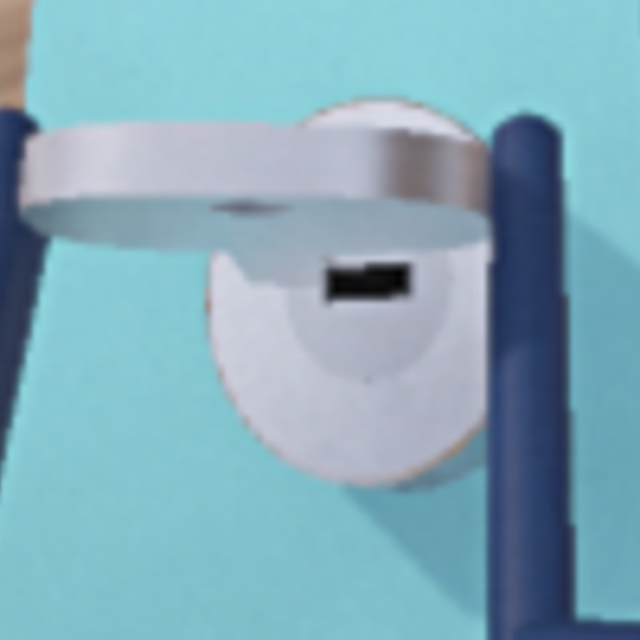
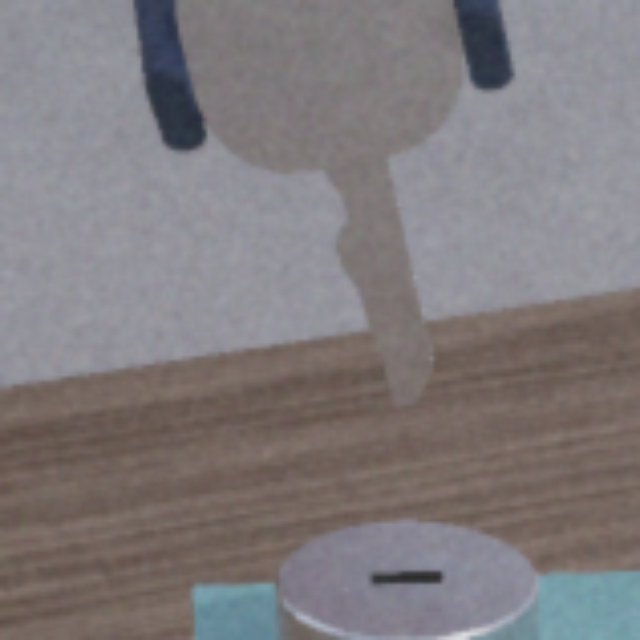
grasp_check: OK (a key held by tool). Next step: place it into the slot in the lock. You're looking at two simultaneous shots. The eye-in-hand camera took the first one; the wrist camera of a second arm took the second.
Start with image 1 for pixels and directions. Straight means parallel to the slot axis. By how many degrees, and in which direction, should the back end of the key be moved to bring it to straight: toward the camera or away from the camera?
11°, away from the camera
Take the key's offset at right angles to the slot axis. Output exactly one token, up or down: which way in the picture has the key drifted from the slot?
down
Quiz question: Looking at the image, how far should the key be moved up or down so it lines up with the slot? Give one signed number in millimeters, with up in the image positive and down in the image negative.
+1.0 mm
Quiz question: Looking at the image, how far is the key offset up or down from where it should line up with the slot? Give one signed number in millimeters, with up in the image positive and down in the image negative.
-1.0 mm
